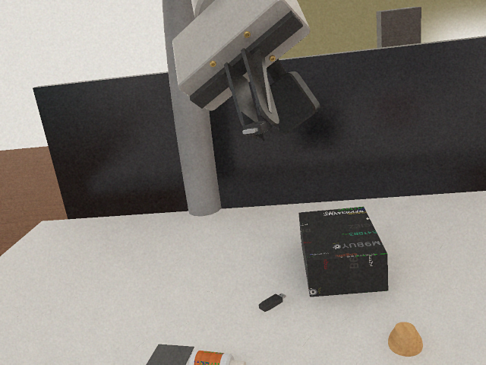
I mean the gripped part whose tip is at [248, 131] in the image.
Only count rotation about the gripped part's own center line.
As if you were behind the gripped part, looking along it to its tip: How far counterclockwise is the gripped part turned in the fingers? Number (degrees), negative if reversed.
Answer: +28
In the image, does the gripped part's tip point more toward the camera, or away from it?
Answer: Toward
